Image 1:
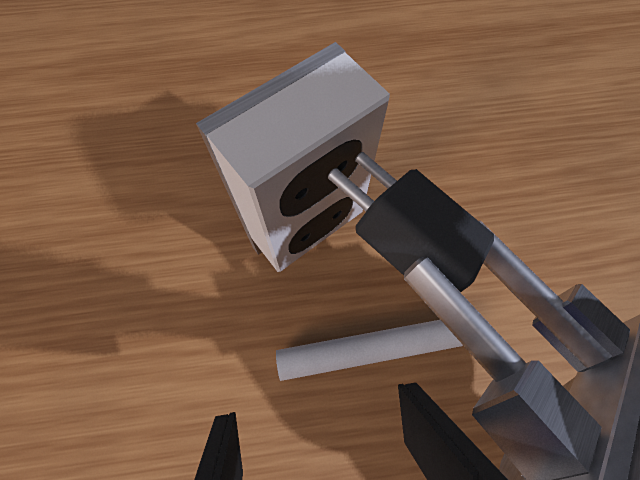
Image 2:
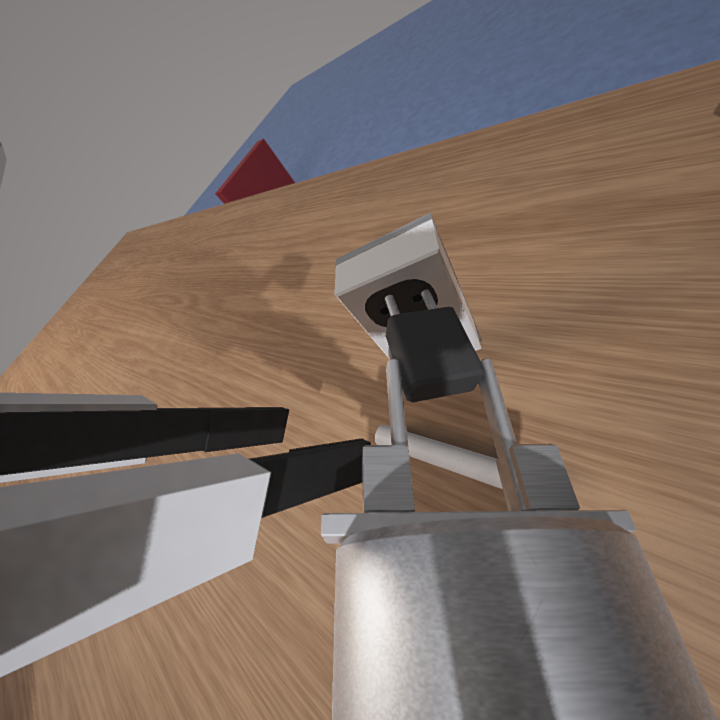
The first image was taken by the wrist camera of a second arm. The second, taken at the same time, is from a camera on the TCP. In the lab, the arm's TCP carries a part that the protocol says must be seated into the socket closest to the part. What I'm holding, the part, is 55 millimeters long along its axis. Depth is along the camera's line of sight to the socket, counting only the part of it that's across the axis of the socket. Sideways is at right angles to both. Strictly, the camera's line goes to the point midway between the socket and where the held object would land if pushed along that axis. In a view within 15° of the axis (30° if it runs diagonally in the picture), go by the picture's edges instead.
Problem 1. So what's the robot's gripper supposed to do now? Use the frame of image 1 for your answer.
Swing the part's back end 6° to the left and 10° nearer to the camera, pivoting on its tip. Turn it 30° anticlockwise, as seen from its back end. Shift the part 10.1 mm to the left and 5.9 mm further from the camera. Then push it straight in.
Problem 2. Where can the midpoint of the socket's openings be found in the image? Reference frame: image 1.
[322, 180]
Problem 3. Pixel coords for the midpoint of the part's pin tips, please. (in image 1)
[345, 163]
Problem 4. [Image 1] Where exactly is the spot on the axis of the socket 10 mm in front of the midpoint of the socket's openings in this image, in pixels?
[339, 199]
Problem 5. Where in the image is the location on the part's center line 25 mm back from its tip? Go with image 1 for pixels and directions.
[400, 210]
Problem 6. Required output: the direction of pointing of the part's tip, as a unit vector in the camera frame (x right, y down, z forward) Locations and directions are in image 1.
[-0.73, -0.67, 0.14]
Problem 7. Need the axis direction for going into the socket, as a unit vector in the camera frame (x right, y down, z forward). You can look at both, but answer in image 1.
[-0.62, -0.73, 0.29]
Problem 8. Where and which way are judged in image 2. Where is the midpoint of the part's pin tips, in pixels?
[407, 294]
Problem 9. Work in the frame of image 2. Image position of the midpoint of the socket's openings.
[401, 305]
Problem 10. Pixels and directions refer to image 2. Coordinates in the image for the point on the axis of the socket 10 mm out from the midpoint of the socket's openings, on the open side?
[402, 319]
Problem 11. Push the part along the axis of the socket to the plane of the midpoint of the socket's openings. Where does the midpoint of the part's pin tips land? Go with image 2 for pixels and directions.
[406, 289]
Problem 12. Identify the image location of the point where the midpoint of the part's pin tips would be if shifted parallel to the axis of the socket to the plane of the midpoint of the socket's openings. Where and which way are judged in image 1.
[338, 155]
